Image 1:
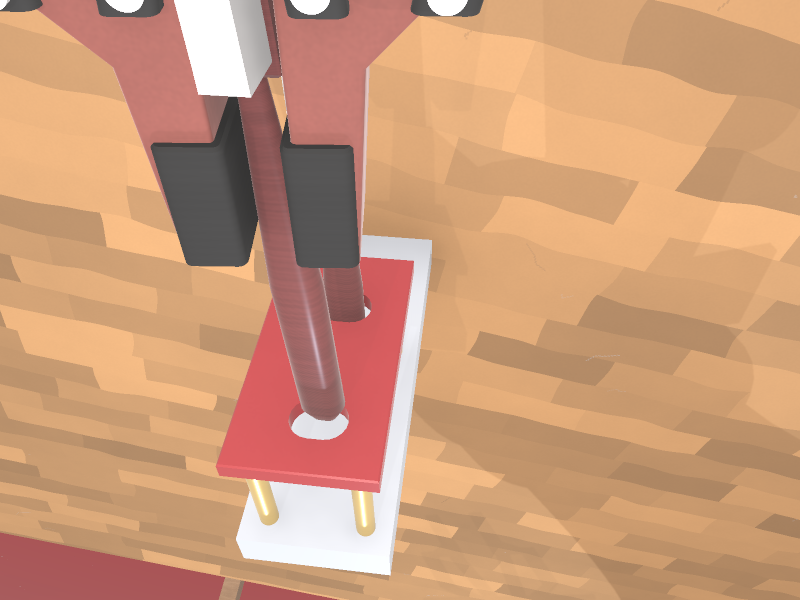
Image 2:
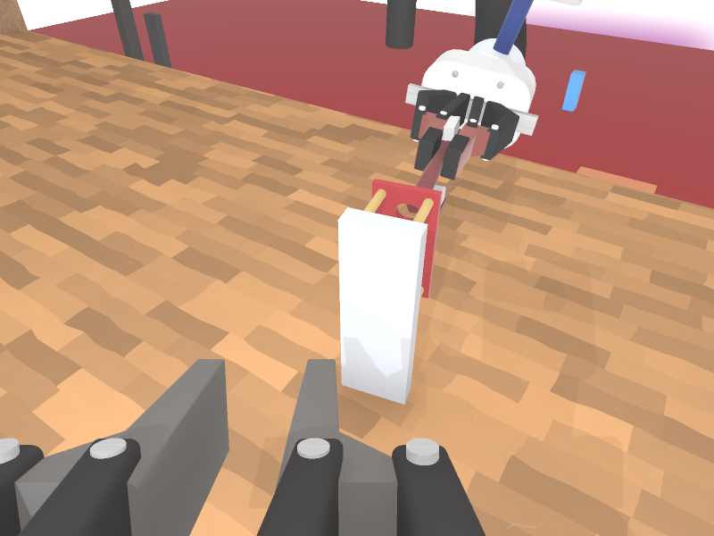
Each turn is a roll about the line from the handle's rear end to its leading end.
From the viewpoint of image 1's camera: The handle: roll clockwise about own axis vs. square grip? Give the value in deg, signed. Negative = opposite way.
+9

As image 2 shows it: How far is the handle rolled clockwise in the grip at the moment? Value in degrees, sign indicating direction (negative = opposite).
-9
